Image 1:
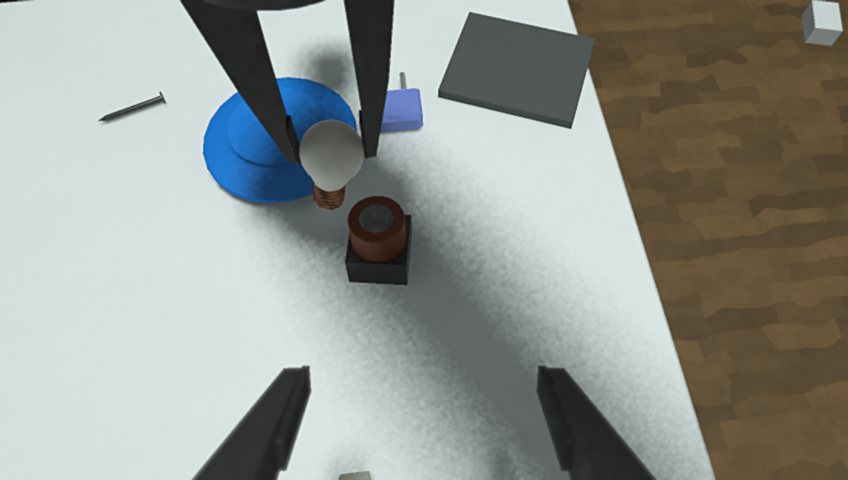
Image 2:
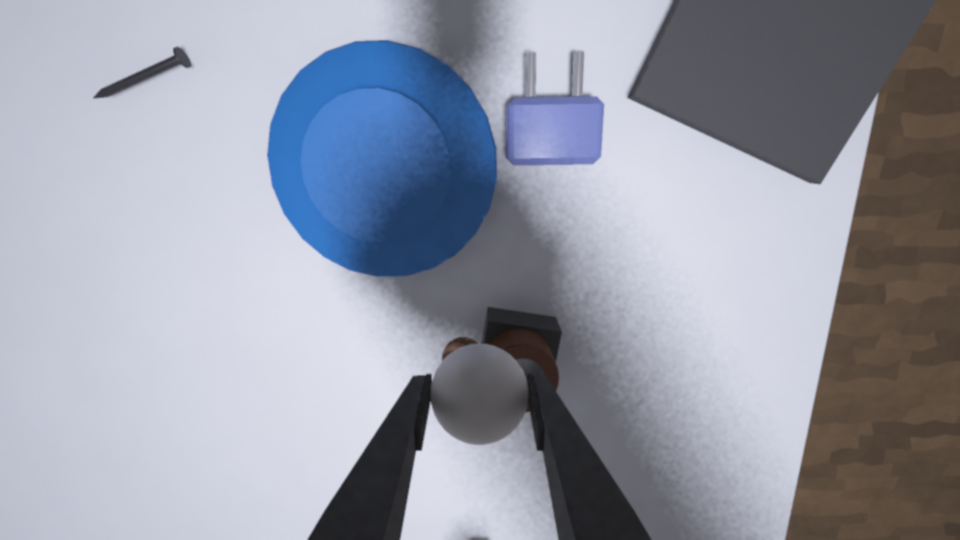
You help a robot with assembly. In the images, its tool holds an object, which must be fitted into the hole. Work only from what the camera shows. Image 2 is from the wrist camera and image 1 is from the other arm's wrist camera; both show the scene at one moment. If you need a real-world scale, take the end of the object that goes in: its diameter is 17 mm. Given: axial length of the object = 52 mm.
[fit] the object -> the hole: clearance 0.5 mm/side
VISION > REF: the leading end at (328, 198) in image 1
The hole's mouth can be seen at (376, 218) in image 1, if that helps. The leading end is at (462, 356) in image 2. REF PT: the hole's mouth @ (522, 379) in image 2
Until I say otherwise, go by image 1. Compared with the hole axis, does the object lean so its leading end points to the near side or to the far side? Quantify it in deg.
near side, 0.8 deg
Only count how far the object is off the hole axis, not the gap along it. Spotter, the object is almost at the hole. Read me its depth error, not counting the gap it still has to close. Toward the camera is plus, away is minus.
-15.0 mm
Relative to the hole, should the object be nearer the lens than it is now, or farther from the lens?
Nearer
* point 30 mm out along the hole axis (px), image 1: (371, 184)
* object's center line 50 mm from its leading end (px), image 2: (488, 412)
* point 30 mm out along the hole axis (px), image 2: (530, 415)
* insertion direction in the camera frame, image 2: [0.00, -0.21, 0.98]
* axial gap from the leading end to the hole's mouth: 4.7 mm
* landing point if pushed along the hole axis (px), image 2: (462, 351)
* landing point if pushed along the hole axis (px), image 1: (329, 203)
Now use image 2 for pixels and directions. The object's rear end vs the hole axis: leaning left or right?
right
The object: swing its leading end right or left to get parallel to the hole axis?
right
